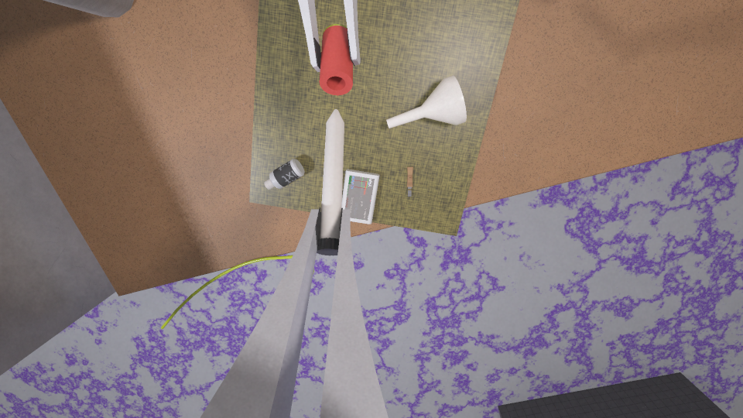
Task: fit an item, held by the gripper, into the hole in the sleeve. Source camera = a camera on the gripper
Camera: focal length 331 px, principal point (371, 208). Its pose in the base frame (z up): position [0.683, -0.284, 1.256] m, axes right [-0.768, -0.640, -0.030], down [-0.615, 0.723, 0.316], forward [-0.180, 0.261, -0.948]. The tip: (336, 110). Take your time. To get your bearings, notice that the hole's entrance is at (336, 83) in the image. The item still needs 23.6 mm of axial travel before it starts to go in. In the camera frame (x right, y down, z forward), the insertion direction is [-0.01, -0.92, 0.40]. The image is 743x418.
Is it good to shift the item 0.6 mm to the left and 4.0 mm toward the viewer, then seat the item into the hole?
No. That move goes the wrong way. Move the item 0.6 mm to the left and 4.0 mm away from the viewer. Then push it straight in.
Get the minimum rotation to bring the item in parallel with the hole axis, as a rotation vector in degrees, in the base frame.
[1, 1, 0]
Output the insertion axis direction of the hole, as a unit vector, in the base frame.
[0.50, -0.55, -0.67]
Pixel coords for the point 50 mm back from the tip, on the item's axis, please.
(332, 191)
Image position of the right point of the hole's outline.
(345, 84)
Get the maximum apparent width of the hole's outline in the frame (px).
19 px
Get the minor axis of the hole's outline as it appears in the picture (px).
14 px
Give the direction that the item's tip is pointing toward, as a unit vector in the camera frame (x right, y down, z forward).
[0.00, -0.93, 0.38]
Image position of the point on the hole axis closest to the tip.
(334, 115)
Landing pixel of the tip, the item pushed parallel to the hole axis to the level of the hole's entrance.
(337, 78)
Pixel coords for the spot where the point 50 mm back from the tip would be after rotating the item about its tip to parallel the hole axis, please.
(332, 190)
